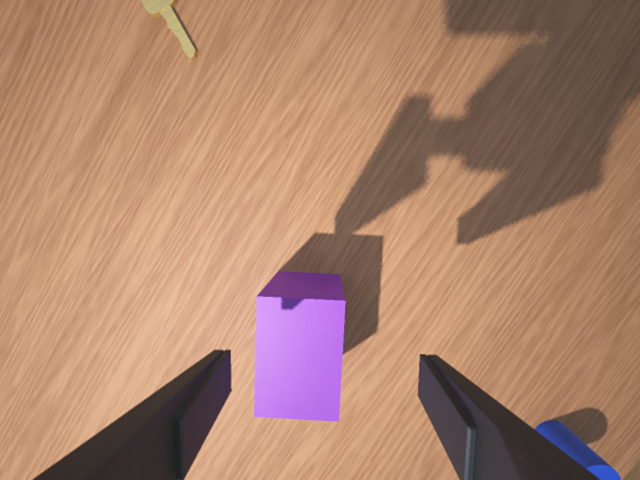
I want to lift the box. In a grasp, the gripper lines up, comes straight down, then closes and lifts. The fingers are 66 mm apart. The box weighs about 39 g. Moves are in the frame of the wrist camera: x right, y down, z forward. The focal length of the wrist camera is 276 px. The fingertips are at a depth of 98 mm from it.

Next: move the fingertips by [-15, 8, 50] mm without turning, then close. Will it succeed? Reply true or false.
true

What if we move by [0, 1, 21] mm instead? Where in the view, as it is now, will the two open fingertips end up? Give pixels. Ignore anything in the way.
[247, 348] and [400, 351]

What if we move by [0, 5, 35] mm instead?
[254, 346] and [392, 349]

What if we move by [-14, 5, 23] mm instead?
[215, 357] and [366, 361]

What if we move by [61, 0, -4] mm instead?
[406, 376] and [604, 381]
